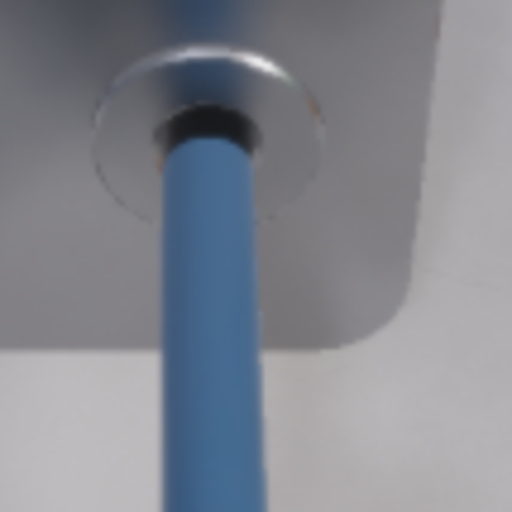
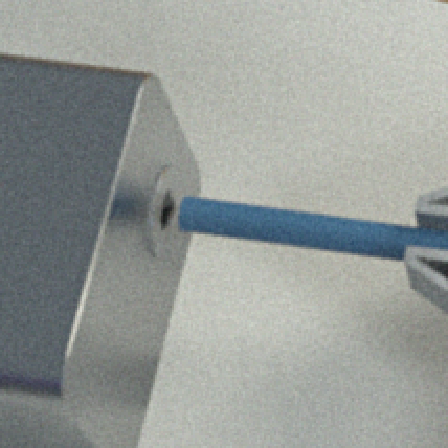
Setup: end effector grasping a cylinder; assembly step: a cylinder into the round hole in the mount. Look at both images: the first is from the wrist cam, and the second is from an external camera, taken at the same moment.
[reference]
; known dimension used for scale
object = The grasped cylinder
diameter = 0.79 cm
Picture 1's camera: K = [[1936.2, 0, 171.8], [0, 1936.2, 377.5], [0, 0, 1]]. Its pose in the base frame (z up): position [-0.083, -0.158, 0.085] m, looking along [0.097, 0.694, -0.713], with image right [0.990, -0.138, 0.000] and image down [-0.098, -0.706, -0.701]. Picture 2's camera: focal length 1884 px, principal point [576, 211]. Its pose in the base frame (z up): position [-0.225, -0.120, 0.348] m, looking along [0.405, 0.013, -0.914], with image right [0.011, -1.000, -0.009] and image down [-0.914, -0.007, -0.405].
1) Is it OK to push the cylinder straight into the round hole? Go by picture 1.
Yes. It's lined up and straight, so slide it straight in.
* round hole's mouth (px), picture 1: [207, 148]
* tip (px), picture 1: [207, 174]
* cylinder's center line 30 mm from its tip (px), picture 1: [212, 427]
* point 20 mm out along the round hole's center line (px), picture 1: [210, 305]
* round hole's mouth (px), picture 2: [167, 211]
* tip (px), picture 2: [183, 213]
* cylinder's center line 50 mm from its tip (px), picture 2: [412, 244]
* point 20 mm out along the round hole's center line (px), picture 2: [258, 223]
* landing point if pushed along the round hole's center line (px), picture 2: [167, 211]
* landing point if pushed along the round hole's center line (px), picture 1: [207, 148]
